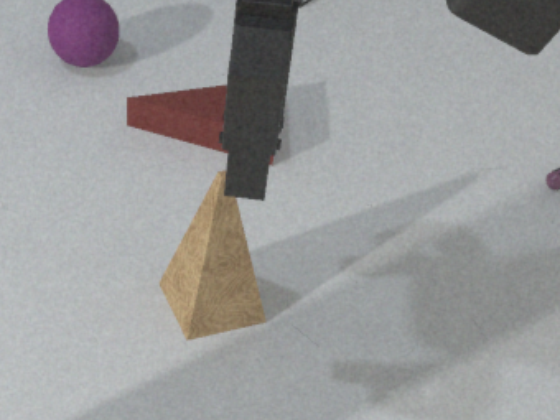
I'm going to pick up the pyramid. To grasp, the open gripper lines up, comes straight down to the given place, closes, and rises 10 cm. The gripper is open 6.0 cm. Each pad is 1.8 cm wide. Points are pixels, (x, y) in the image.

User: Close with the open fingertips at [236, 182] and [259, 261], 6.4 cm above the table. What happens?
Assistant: It's held firmly, and lifts cleanly.
